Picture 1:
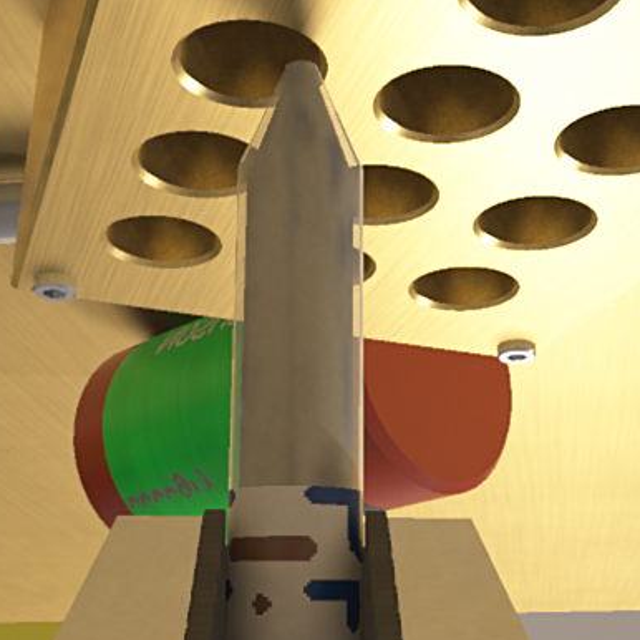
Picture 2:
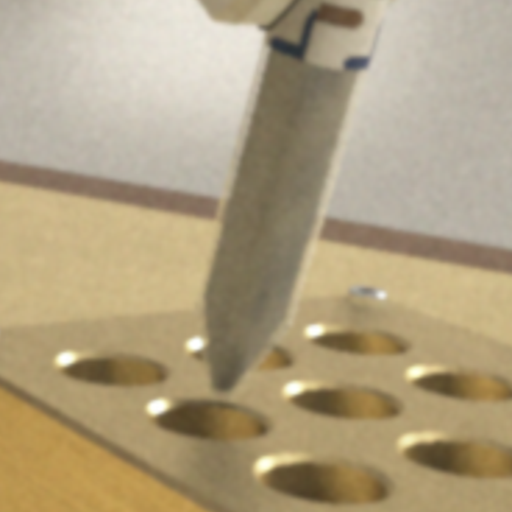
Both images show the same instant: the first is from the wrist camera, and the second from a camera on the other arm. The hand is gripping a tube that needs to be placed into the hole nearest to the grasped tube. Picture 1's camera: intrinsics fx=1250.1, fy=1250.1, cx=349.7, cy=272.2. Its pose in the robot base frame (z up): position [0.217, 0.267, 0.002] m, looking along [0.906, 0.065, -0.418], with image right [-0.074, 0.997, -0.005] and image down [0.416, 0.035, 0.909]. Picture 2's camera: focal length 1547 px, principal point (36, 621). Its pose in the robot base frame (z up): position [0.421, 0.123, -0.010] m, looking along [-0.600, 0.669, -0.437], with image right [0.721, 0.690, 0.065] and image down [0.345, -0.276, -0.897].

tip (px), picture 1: (301, 67)
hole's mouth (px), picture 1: (250, 66)
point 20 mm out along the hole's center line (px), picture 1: (241, 253)
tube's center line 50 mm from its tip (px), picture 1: (294, 617)
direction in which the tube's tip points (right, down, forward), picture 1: [0.00, -0.97, 0.26]
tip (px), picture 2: (219, 393)
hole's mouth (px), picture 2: (209, 418)
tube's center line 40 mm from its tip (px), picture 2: (316, 50)
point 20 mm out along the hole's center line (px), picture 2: (229, 246)
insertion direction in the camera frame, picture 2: [-0.07, 0.90, 0.44]
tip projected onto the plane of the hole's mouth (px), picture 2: (218, 405)
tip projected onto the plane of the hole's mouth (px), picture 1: (302, 54)
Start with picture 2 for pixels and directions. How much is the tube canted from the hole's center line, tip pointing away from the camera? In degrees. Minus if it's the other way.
5
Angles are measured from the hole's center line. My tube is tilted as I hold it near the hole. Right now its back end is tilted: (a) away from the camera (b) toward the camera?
b
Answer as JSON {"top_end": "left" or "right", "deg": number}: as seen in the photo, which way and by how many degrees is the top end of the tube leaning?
{"top_end": "right", "deg": 8}
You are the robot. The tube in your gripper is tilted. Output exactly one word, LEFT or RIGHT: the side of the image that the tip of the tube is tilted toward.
LEFT
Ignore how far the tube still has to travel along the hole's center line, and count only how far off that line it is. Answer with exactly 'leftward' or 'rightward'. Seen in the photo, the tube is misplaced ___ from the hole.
rightward
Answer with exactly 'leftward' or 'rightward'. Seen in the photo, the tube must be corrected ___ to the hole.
leftward
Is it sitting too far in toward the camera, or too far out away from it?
Too far out away from it
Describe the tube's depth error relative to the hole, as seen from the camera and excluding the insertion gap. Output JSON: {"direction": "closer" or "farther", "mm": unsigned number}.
{"direction": "farther", "mm": 5.4}
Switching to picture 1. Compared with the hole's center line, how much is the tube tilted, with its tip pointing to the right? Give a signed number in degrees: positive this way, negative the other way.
-1
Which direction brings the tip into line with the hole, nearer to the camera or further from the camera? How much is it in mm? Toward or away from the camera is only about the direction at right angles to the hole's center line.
further, 2.4 mm
